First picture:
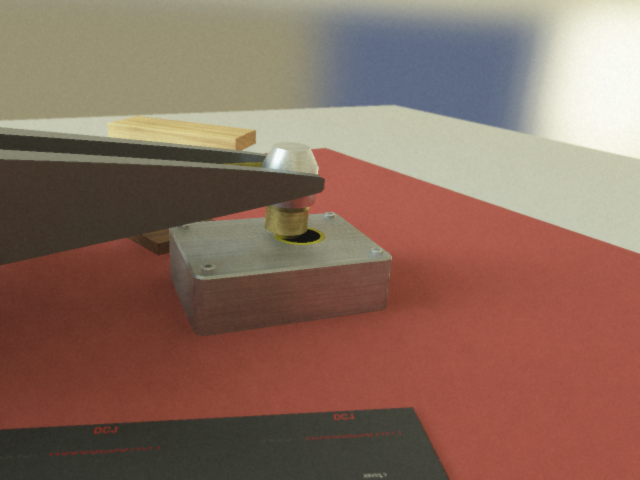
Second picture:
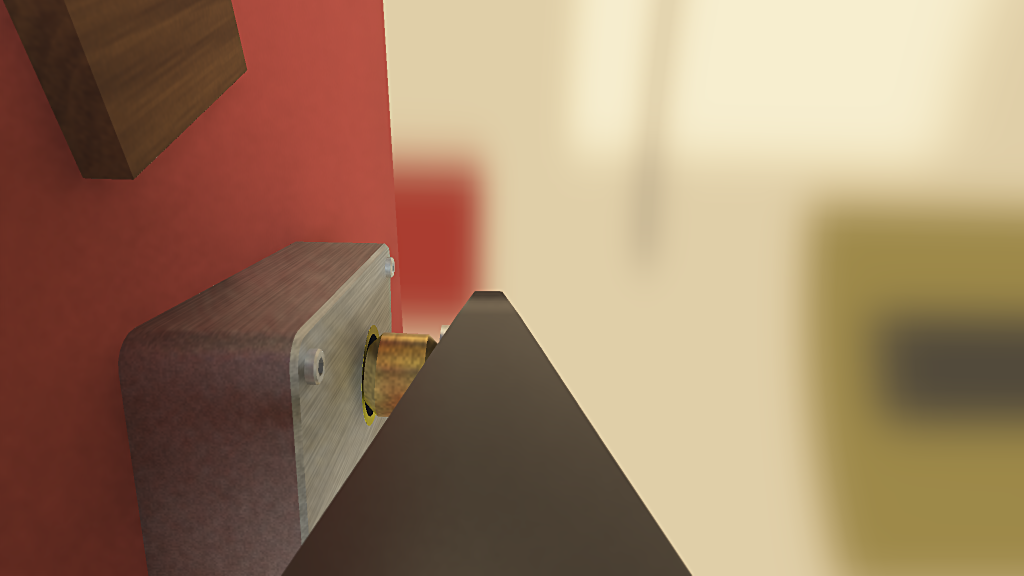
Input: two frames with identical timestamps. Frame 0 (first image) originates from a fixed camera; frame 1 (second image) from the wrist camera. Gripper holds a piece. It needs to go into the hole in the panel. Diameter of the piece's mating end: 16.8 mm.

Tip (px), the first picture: [285, 233]
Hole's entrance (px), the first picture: [298, 235]
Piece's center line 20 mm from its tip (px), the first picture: [289, 184]
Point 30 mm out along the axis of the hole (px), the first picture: [303, 159]
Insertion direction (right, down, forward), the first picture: [-0.07, 0.93, 0.35]
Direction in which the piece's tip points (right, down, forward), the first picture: [-0.09, 0.92, 0.38]
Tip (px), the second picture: [369, 373]
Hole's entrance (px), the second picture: [372, 374]
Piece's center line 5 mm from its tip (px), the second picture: [394, 374]
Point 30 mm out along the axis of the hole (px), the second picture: [515, 376]
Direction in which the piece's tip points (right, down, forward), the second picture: [-1.00, -0.05, -0.07]
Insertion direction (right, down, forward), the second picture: [-1.00, -0.02, -0.05]
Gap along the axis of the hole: 0.4 mm
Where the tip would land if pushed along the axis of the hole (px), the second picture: [367, 373]
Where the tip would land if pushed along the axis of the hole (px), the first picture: [285, 234]

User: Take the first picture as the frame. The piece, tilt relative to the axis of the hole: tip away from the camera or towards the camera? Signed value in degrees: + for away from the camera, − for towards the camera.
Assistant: 2

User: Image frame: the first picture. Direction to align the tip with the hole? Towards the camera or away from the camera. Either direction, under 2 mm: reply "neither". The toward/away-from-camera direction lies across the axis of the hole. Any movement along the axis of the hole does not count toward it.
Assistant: neither

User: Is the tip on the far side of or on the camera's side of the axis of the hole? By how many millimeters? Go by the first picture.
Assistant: 0.3 mm to the far side

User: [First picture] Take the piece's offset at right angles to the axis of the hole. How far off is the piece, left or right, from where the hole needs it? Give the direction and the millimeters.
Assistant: 5.2 mm left

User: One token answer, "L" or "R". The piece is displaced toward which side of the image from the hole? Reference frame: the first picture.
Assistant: L

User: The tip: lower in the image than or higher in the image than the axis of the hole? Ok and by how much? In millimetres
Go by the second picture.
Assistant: 0.2 mm higher
